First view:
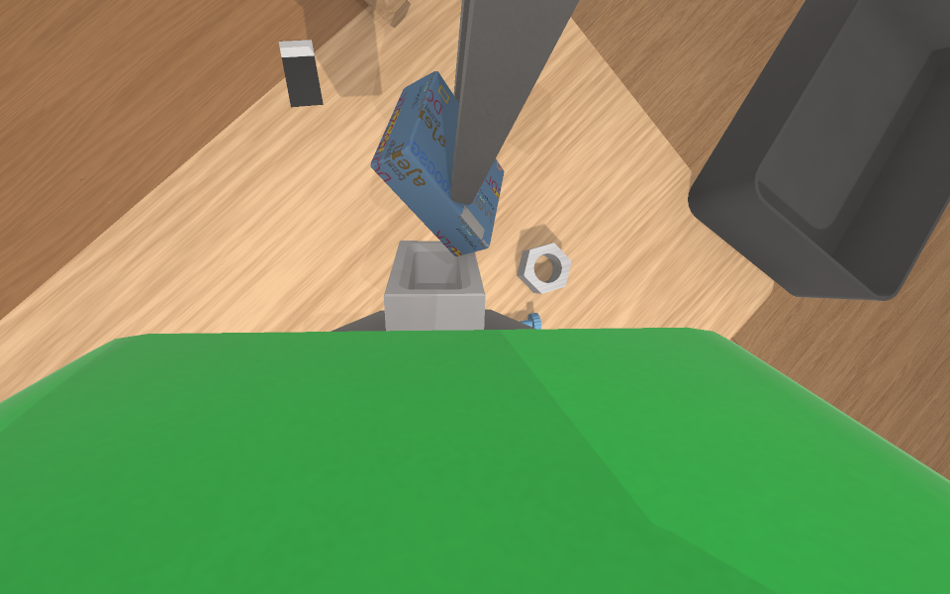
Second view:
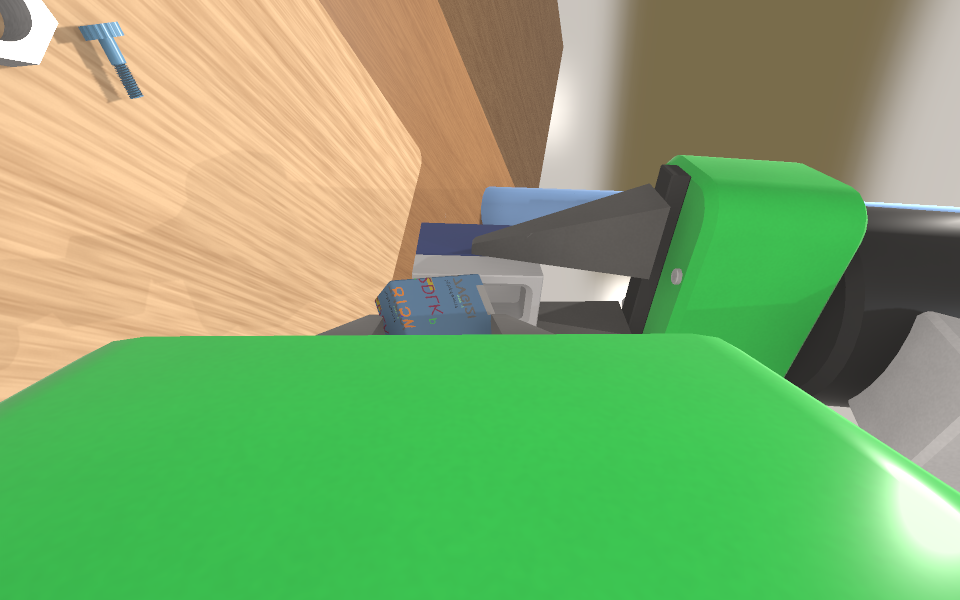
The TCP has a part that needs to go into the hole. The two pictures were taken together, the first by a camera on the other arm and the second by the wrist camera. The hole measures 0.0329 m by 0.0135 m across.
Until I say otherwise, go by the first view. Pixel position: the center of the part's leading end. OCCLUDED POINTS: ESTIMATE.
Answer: [480, 212]

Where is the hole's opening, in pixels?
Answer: [435, 263]

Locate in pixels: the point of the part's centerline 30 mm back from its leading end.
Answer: [419, 134]

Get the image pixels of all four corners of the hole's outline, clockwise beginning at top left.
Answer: [414, 245], [457, 245], [463, 286], [406, 286]

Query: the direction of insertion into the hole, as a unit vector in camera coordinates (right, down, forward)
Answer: [-0.03, 0.91, 0.41]

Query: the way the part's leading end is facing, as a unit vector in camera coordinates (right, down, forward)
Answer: [0.52, 0.52, 0.67]

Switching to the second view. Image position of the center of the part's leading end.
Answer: [428, 285]

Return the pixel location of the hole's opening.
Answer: [476, 305]

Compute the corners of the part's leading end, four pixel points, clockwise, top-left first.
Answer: [390, 280], [478, 273], [460, 290], [375, 299]

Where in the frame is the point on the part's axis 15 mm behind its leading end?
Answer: [445, 331]

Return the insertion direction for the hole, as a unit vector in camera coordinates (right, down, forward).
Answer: [-0.04, -0.54, 0.84]

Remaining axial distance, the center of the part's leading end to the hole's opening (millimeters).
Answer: 10.5 mm

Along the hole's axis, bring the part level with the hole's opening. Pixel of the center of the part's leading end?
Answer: [430, 269]

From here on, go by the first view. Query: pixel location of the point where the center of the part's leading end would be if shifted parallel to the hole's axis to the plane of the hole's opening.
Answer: [479, 246]

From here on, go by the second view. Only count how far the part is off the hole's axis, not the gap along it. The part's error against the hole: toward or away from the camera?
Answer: Toward

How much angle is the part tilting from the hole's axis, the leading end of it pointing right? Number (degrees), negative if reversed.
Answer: -21

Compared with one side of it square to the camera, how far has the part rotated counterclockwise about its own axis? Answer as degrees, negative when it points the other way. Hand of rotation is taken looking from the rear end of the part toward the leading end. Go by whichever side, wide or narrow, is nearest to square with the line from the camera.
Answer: -36

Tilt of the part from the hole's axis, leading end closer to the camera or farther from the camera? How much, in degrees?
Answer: closer, 38°

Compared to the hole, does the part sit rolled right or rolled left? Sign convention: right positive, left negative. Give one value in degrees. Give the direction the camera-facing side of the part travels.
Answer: 23

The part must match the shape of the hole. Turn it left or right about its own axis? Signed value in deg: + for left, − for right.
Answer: 23

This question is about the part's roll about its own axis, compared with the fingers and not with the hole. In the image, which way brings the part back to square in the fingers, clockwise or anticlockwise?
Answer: anticlockwise

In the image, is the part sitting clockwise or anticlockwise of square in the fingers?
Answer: clockwise

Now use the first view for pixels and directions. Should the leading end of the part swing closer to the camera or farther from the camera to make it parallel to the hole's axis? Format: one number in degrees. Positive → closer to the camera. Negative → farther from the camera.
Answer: 27

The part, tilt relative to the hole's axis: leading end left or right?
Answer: right

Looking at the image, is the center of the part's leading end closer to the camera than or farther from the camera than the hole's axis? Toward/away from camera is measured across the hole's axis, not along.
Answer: farther
